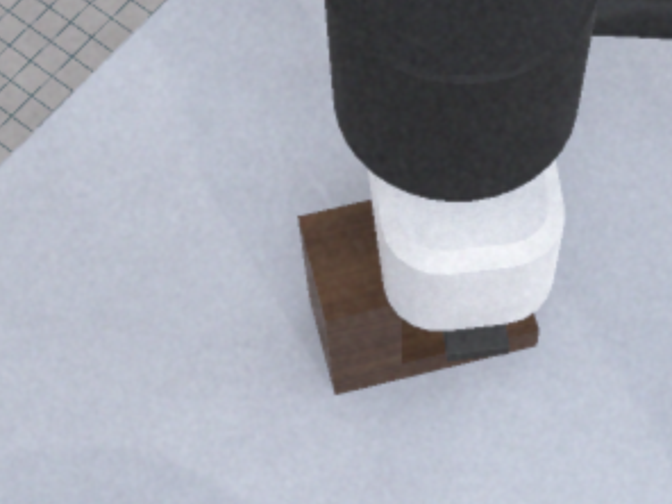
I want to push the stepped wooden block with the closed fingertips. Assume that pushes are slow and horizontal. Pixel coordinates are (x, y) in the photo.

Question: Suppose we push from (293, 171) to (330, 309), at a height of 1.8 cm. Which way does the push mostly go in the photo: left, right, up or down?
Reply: down

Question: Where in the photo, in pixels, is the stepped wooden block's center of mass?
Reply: (385, 303)

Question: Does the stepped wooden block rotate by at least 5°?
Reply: Yes
